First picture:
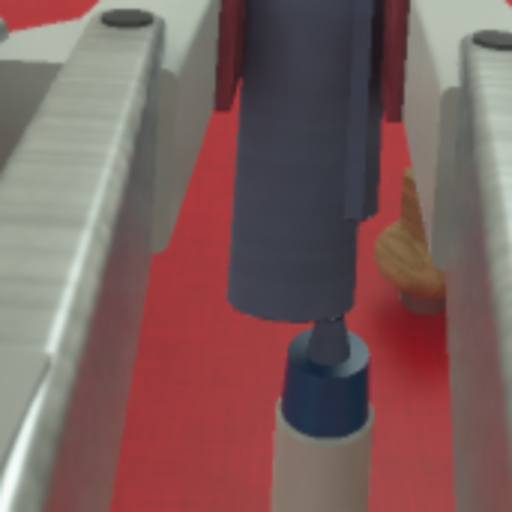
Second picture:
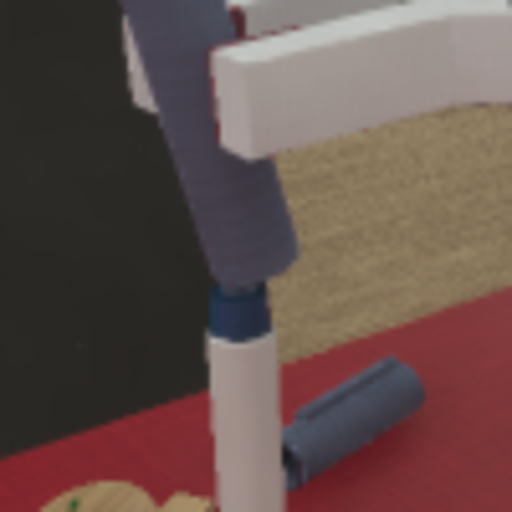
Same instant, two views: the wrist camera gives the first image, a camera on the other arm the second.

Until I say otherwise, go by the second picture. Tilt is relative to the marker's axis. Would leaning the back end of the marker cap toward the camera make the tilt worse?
Yes

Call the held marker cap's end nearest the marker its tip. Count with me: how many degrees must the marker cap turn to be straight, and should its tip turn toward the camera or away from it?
7 degrees, toward the camera.

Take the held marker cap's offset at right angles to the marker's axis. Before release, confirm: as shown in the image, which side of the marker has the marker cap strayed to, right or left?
Right

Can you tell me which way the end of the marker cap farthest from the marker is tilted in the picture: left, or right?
Left

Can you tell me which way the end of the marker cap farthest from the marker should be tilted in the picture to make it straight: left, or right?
Right

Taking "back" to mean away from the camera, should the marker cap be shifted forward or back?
back

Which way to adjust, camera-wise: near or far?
Far.
